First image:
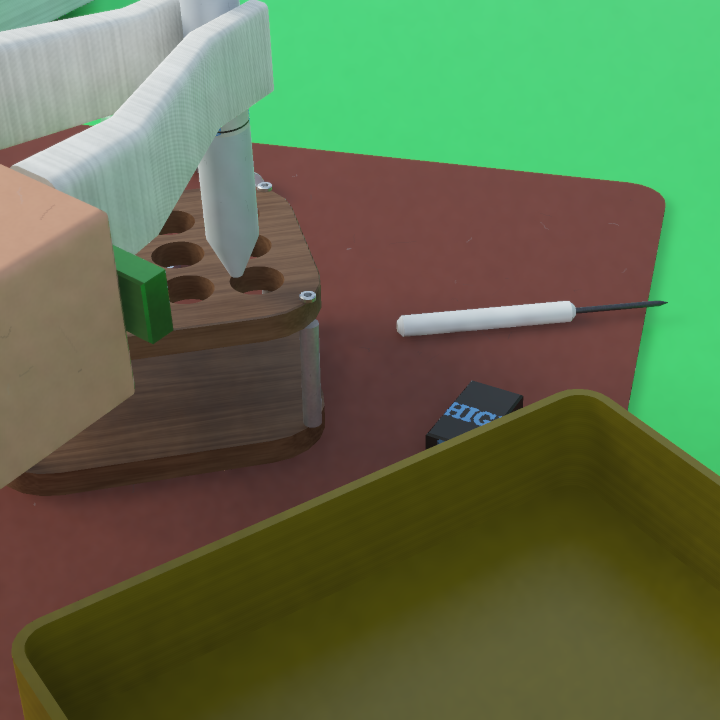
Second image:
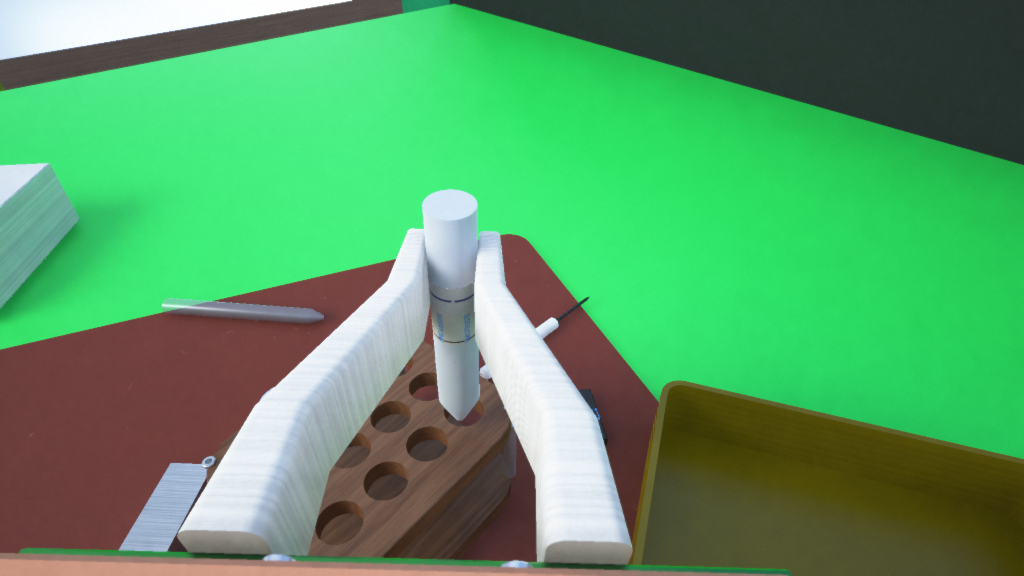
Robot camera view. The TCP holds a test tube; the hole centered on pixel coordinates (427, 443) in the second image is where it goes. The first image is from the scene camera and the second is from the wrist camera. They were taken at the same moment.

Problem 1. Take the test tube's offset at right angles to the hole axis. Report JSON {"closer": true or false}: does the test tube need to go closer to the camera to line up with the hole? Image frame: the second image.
{"closer": true}
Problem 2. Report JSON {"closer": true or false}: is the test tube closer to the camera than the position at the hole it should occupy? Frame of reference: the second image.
{"closer": false}
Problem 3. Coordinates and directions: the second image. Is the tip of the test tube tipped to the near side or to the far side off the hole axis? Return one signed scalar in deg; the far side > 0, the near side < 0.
4
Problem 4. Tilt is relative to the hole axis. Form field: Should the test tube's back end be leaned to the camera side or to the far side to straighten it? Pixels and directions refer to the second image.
The back end should be leaned 4° to the far side.
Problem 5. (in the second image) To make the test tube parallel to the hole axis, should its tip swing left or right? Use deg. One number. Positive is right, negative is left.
1
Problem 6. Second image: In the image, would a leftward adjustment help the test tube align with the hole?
Yes
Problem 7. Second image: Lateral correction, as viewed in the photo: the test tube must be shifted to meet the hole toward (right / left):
Left
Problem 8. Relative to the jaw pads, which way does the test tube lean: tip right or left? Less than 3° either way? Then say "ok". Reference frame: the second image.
ok
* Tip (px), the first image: (236, 273)
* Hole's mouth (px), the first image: (187, 289)
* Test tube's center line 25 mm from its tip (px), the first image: (228, 188)
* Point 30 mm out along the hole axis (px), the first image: (177, 184)
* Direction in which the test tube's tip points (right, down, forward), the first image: [0.03, 0.79, 0.61]
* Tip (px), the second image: (460, 416)
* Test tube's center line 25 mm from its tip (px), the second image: (457, 368)
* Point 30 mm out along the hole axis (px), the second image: (418, 382)
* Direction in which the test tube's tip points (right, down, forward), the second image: [-0.03, 0.74, 0.67]
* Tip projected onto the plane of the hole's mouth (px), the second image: (460, 425)
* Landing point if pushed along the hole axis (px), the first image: (237, 290)
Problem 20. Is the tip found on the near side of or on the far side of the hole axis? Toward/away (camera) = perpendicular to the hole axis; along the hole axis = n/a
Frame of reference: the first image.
Near side
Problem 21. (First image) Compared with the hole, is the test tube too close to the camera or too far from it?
Too close
